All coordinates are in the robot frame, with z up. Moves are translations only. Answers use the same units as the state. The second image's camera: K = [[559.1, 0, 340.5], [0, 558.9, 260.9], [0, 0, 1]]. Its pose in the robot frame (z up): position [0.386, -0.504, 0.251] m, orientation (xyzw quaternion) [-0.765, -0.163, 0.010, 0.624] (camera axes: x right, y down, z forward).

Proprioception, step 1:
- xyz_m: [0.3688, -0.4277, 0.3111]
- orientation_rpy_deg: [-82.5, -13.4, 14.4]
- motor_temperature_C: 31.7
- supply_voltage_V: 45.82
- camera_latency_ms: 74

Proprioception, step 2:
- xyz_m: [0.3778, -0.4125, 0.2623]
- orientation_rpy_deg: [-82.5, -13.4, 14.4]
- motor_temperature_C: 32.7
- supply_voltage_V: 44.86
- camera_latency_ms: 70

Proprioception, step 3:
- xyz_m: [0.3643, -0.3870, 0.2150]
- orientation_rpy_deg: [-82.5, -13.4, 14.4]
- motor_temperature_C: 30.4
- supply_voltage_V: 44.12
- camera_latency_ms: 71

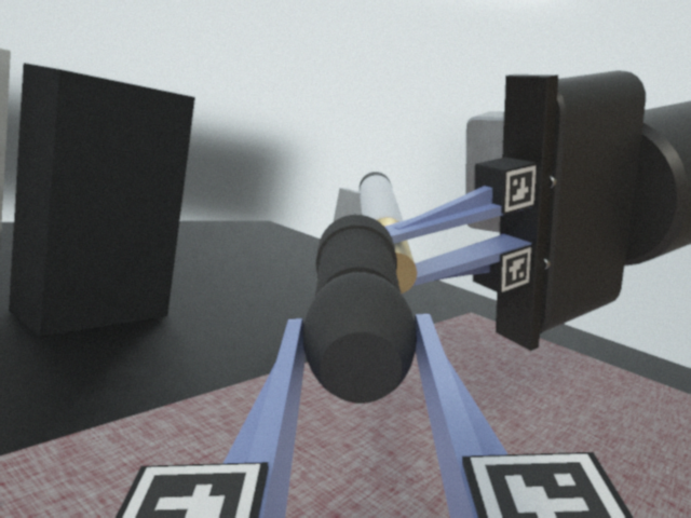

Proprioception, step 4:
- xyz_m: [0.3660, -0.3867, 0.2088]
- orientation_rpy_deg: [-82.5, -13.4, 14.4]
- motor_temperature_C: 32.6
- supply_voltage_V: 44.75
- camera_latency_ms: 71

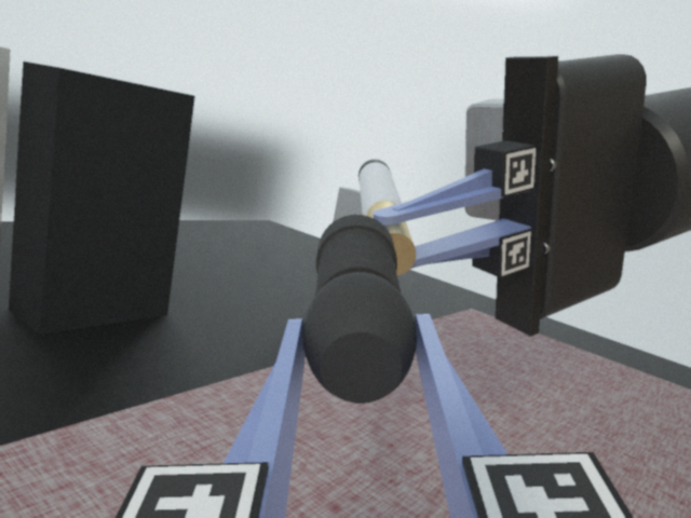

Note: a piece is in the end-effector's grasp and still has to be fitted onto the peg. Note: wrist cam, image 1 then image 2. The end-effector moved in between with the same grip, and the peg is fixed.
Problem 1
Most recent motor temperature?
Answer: 32.6 C
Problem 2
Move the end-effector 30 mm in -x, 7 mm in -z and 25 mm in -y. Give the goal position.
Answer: [0.3360, -0.4117, 0.2018]
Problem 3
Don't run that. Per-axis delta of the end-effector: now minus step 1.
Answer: [-0.0028, 0.0410, -0.1023]
